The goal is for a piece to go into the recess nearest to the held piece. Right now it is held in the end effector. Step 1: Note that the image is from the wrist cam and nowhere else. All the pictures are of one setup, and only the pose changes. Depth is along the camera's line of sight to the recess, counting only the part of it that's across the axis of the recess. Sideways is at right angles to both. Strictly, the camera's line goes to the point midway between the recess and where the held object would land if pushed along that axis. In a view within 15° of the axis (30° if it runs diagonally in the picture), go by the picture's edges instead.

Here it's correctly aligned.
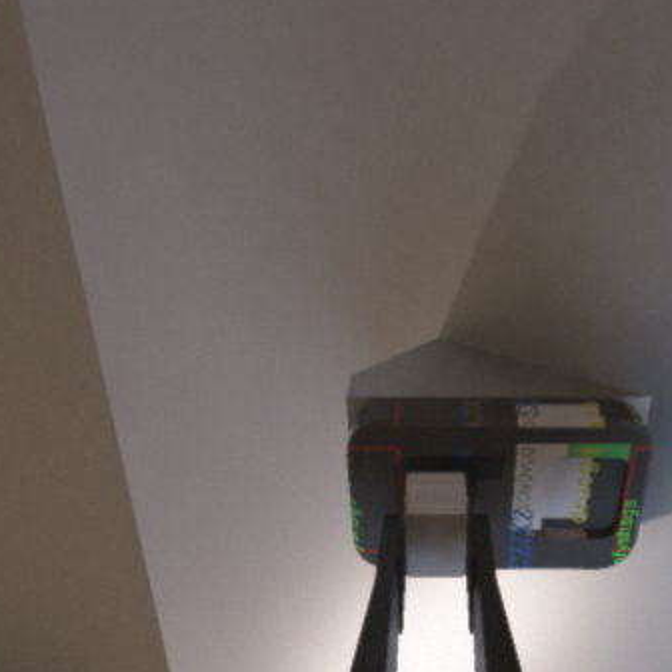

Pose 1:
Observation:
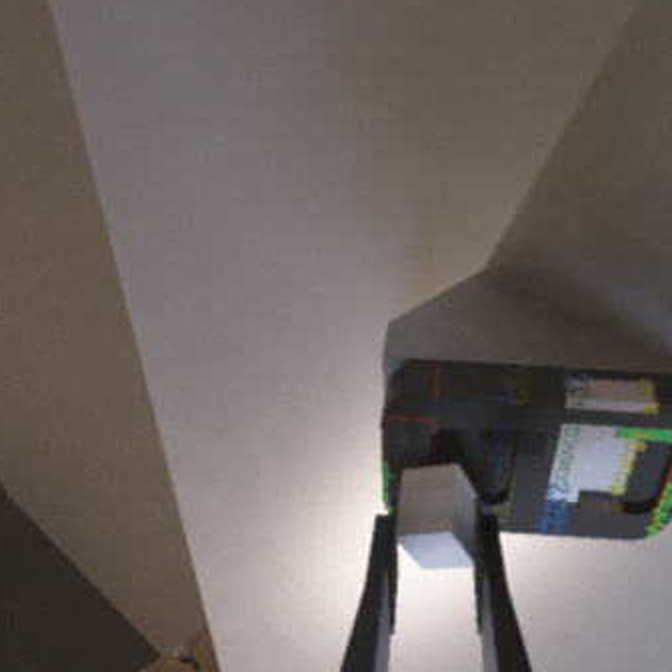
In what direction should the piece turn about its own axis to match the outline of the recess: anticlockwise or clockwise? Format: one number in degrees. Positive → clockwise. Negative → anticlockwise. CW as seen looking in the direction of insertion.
21
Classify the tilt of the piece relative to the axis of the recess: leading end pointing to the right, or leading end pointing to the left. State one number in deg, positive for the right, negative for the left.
3
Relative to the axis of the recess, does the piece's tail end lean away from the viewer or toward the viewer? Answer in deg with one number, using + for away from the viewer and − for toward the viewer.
15
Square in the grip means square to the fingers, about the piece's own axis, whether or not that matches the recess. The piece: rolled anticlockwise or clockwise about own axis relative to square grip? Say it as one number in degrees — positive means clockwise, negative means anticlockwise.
-20
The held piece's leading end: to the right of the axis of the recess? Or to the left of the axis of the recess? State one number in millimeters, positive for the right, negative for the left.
-7.5
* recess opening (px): [471, 468]

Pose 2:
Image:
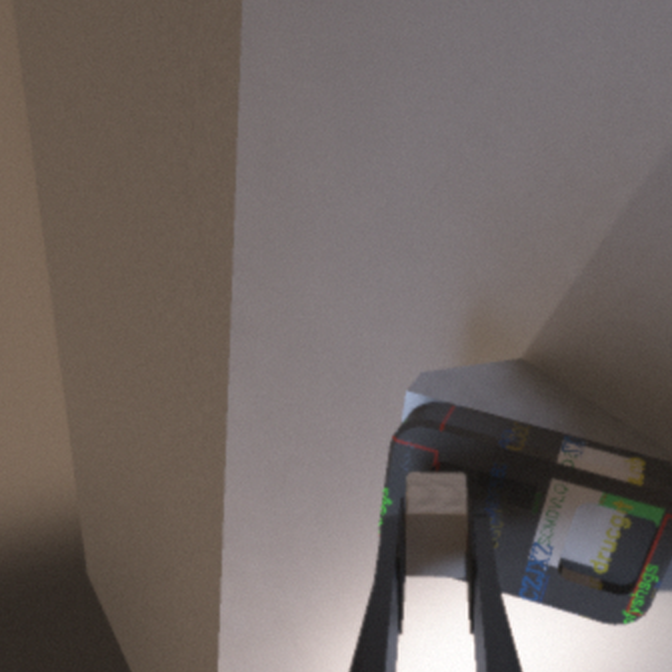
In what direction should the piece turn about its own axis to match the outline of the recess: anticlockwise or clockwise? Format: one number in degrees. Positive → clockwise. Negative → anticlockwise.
8
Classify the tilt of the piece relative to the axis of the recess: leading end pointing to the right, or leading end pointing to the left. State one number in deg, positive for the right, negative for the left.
-15
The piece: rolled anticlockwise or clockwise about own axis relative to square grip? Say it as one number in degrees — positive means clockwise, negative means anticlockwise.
1
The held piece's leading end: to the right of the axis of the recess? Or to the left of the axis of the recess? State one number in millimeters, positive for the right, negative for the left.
-7.6
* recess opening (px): [463, 509]
